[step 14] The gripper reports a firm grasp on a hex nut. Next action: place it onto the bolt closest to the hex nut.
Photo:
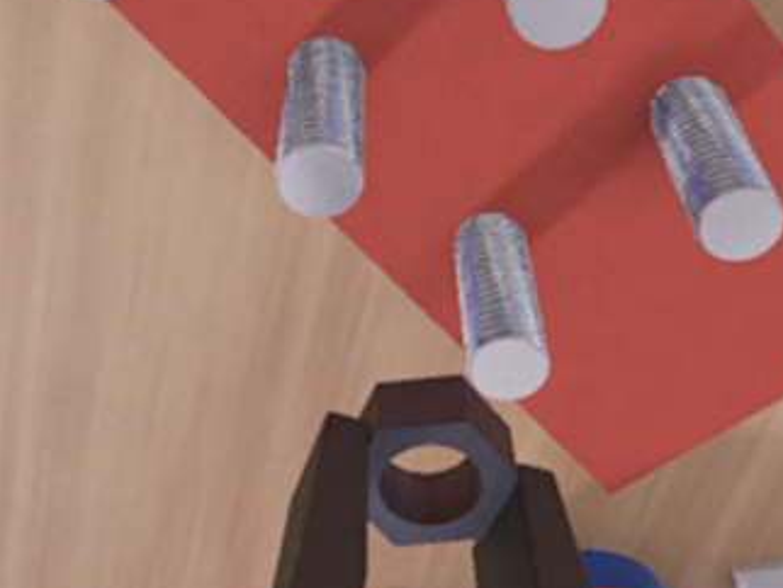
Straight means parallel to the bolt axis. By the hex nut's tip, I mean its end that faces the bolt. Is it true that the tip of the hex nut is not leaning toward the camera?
Yes
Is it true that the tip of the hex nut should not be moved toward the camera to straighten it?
No
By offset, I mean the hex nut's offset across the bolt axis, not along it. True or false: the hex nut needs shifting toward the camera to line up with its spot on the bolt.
False
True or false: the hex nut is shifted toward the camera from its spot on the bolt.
True
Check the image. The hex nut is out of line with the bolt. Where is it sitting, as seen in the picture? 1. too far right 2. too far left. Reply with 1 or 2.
2
